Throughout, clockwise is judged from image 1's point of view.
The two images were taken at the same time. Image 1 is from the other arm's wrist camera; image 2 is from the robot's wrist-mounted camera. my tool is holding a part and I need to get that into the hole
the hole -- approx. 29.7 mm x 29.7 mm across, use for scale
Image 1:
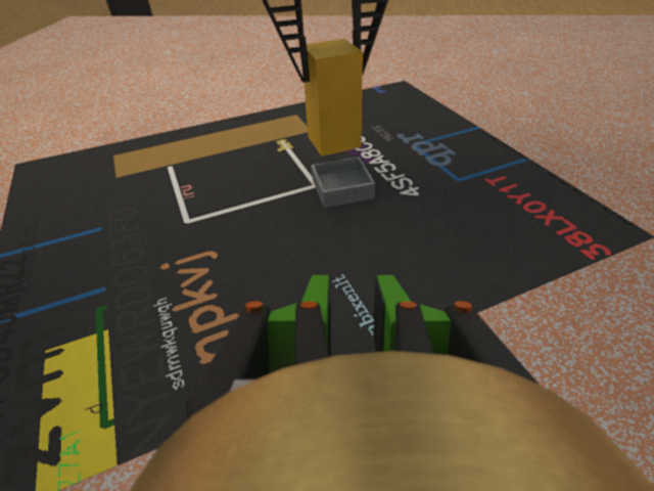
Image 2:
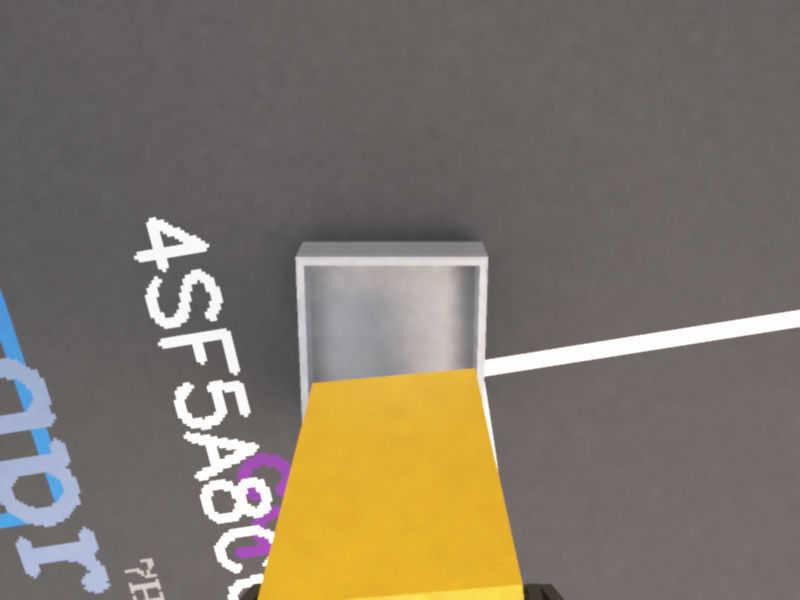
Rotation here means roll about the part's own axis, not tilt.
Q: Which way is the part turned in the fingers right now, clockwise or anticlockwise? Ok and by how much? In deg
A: 6° anticlockwise
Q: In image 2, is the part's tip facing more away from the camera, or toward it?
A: away
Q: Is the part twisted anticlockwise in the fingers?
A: yes
